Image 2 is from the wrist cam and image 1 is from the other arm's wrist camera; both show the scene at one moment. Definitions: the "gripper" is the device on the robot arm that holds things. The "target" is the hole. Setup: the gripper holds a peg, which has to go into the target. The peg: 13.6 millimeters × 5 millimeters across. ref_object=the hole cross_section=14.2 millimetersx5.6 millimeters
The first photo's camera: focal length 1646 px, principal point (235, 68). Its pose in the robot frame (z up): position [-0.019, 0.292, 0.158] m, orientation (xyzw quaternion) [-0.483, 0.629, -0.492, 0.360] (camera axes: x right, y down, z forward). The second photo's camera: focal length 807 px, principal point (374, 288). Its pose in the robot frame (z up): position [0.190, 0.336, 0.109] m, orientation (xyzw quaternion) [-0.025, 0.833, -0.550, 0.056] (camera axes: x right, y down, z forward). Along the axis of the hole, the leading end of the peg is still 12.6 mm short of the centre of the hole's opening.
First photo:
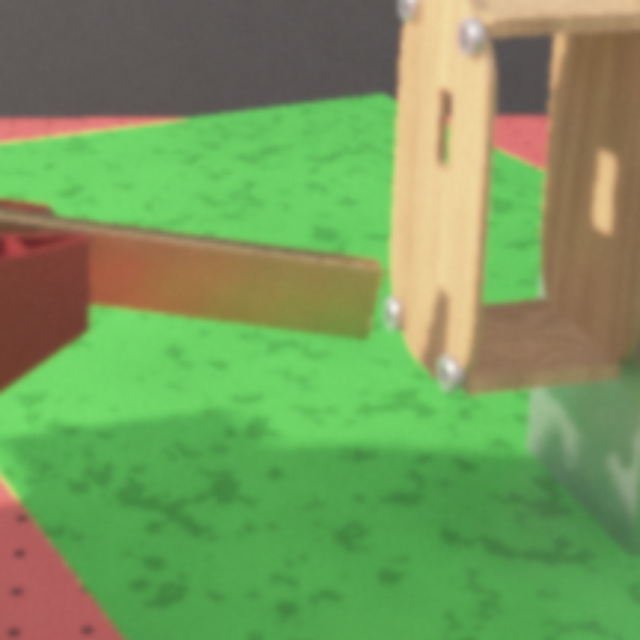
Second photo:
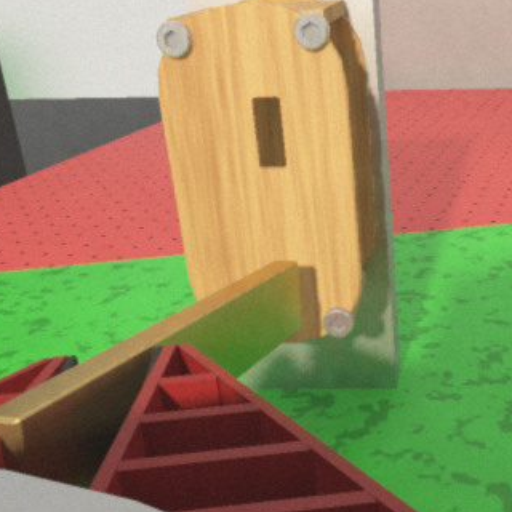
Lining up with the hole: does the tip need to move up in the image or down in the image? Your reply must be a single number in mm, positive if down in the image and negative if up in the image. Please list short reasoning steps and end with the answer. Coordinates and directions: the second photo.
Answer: Tip at (288, 294), hole at (269, 133)
Gap along the axis ≈ 12.6 mm
Pushed straight in, it lands at (300, 270)
Its miss has a component of 135.8 px down in the image
Scale that way ≈ 4.75 px/mm
Offset = 135.8 / 4.75 = 28.6 mm
Final answer: -28.6

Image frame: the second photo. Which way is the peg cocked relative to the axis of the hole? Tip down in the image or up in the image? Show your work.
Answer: Tip at (288, 294)
50 mm back along its center line: (151, 383)
If it were straight, that would be at (216, 439)
The difference has a component of 47.6 px up in the image
At about 6.27 px/mm, that's 47.6 / 6.27 = 7.6 mm
Its tail end leans asin(7.6 / 50) = 9° that way, so its tip points down in the image
Final answer: down

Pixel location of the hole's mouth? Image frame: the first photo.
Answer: (444, 129)

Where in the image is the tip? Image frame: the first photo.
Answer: (374, 300)

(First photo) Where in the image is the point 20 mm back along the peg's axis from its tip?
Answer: (260, 284)

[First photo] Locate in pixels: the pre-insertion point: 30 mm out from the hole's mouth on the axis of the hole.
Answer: (275, 140)

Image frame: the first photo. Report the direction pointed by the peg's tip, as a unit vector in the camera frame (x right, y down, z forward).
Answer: [0.98, 0.15, 0.15]

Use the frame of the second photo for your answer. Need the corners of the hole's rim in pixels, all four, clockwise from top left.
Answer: (250, 97), (279, 96), (287, 168), (259, 169)

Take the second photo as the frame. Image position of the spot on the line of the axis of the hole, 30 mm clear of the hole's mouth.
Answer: (228, 174)

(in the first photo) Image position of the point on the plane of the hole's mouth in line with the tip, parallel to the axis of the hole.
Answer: (442, 293)
